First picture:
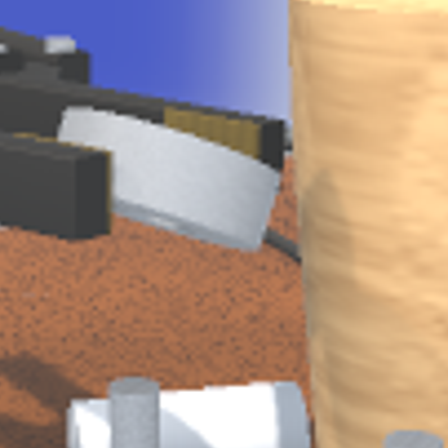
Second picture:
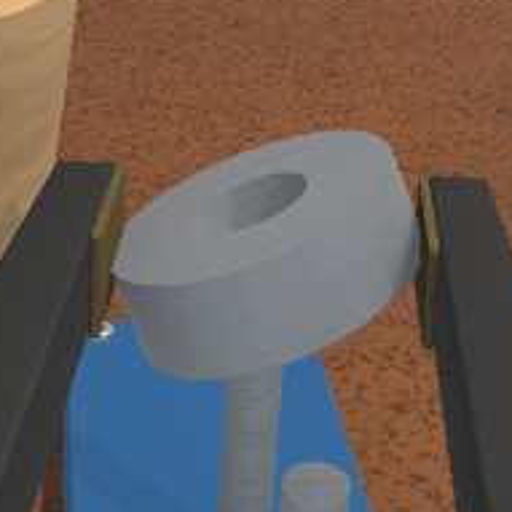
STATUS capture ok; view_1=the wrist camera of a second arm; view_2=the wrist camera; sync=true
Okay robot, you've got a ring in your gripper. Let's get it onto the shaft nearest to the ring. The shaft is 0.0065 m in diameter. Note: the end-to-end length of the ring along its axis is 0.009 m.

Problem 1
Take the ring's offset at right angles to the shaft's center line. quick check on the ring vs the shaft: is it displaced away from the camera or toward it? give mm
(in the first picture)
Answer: away from the camera, 4.0 mm

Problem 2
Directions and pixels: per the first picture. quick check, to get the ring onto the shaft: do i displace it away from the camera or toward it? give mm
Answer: toward the camera, 4.0 mm

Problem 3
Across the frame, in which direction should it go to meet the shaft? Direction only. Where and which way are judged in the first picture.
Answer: left

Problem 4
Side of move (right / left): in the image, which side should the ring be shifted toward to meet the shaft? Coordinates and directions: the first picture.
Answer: Left

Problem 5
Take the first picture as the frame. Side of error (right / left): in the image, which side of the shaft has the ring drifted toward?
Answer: Right

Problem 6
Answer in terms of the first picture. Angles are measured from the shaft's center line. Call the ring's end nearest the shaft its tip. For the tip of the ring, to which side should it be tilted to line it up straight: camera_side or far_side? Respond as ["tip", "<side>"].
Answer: ["tip", "far_side"]

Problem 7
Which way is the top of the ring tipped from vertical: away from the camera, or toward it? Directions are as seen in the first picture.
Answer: away

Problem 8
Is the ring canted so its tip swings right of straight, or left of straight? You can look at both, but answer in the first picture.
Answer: Left

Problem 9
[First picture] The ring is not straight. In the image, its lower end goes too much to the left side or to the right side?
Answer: left

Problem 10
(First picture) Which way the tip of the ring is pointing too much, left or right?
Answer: It points too much to the left.
